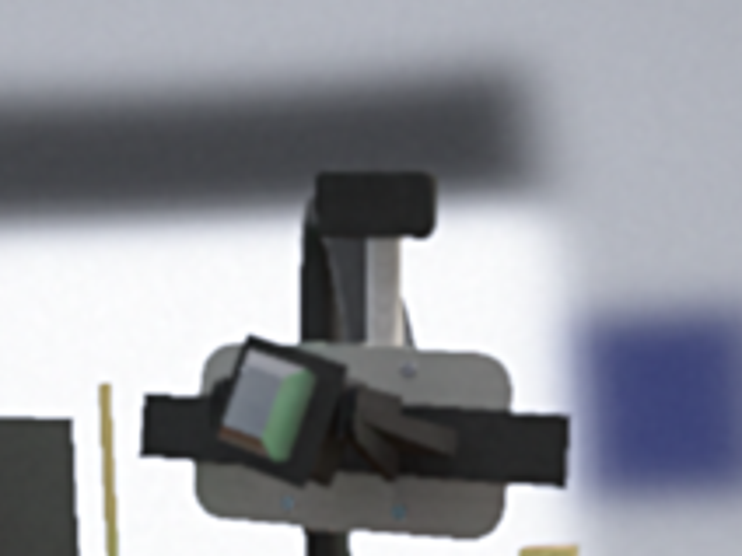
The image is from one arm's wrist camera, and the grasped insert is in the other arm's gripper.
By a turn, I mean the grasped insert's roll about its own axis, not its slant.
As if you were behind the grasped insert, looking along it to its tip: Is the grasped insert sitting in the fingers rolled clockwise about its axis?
No
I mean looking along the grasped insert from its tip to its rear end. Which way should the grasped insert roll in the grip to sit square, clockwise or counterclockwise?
Counterclockwise
